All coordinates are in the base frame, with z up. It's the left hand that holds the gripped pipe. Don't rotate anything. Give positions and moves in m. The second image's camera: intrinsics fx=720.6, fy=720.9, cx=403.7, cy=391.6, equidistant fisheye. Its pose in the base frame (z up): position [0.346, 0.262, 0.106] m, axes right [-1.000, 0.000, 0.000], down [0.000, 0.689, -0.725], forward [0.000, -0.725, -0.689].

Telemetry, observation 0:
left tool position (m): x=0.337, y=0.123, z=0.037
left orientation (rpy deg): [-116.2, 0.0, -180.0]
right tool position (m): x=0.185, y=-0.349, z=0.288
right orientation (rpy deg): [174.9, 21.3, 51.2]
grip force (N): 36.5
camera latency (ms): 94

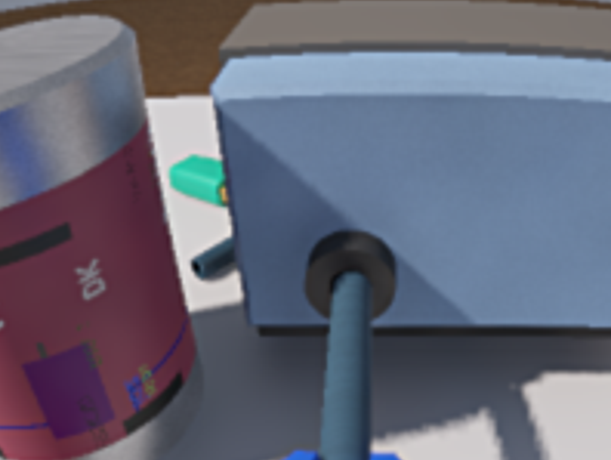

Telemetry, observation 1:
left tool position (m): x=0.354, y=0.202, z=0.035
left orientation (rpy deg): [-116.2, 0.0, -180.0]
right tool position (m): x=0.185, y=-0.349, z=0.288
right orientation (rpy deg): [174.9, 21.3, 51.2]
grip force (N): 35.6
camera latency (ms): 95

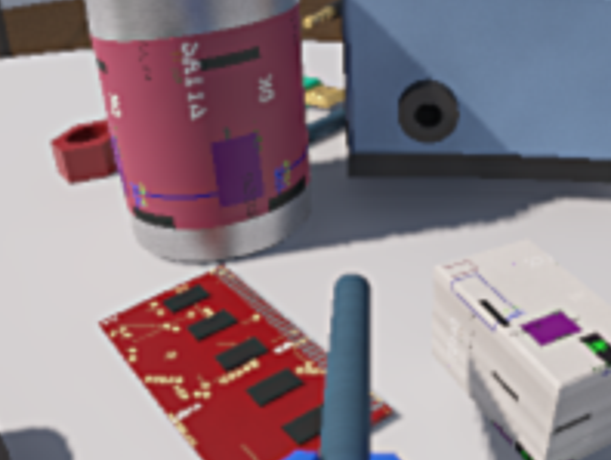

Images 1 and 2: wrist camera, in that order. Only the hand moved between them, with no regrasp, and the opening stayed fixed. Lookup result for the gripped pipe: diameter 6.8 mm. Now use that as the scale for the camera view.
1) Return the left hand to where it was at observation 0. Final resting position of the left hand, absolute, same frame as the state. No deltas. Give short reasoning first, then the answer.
Now at x=0.354, y=0.202, z=0.035
Move by x=-0.017, y=-0.079, z=0.002
x: 0.354 - 0.017 = 0.337
y: 0.202 - 0.079 = 0.123
z: 0.035 + 0.002 = 0.037
Answer: x=0.337, y=0.123, z=0.037
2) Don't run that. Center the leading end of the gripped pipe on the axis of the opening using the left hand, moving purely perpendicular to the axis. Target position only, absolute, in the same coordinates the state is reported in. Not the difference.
x=0.338, y=0.202, z=0.035
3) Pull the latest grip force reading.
35.6 N
